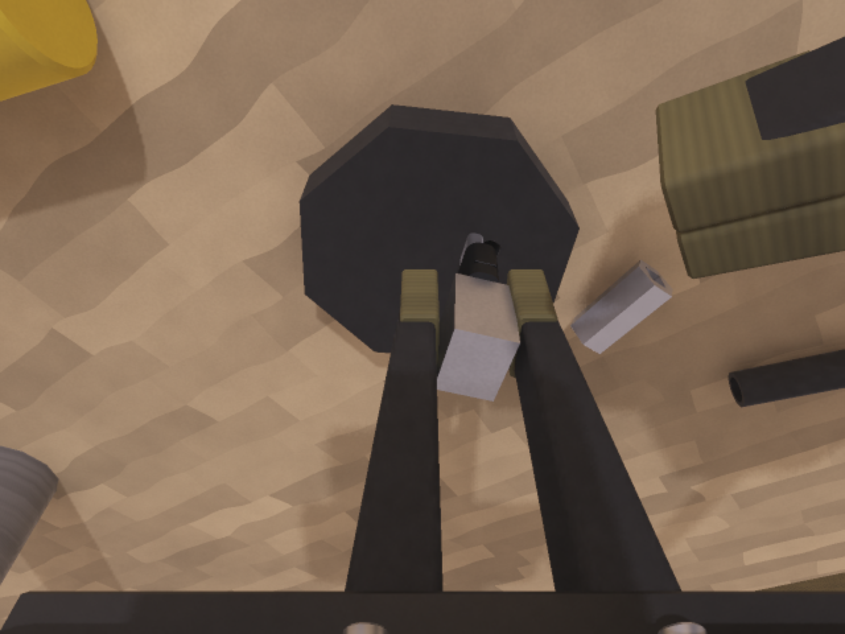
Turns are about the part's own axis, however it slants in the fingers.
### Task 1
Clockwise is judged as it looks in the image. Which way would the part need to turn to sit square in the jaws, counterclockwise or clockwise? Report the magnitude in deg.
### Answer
13° counterclockwise

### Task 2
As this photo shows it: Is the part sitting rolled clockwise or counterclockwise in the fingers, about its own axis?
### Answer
clockwise

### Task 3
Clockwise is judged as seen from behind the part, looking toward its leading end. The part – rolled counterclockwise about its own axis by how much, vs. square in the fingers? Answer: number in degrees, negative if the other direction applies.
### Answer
-13

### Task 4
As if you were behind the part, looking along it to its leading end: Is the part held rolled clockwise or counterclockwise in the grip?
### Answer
clockwise
